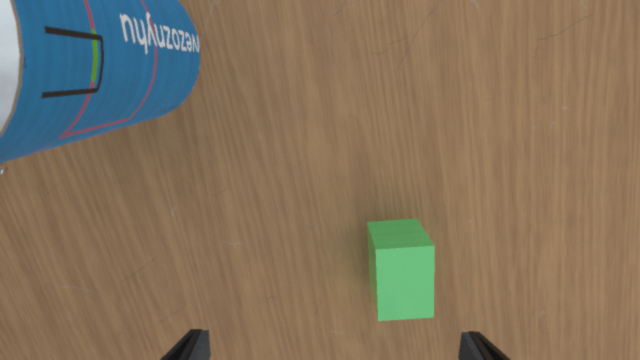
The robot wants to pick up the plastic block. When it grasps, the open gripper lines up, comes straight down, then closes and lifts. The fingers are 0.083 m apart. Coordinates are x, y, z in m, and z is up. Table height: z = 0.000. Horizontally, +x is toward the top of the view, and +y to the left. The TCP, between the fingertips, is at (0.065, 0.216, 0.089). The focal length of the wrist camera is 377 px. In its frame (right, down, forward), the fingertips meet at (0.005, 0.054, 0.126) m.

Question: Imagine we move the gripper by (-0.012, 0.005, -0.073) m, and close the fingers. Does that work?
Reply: No
